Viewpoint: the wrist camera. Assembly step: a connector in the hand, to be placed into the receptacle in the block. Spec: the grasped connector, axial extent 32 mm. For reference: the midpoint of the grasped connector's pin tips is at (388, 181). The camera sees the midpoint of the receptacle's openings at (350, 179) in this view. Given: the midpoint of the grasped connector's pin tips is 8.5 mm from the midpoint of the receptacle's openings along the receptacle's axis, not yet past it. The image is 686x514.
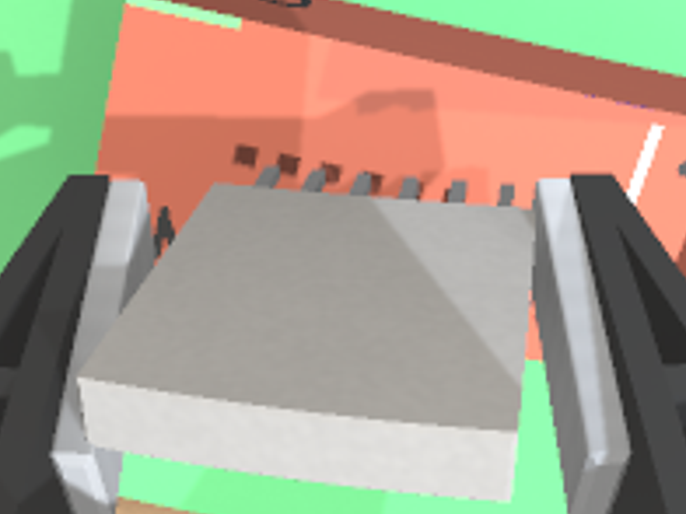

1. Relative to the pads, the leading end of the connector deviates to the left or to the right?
right

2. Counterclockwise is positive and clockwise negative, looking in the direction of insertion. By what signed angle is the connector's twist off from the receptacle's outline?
+14°

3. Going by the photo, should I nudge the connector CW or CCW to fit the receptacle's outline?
Nudge it 14° CW.

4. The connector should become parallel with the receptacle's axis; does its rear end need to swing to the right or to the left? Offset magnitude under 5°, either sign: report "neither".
right

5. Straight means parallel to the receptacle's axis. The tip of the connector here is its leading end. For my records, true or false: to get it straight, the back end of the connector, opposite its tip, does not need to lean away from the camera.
False

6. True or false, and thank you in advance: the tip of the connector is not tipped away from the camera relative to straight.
False

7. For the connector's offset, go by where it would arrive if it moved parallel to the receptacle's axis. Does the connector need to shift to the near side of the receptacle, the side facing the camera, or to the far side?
far

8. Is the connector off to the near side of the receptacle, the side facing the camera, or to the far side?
near

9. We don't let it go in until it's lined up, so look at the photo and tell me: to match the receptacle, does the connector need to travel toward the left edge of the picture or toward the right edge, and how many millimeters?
Toward the left edge, 2.9 mm

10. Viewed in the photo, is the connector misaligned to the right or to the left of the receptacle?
Right

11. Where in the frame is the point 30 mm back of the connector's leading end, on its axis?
(295, 428)

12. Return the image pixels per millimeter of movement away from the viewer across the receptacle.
10.8

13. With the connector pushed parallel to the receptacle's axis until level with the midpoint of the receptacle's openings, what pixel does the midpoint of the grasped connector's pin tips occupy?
(383, 133)
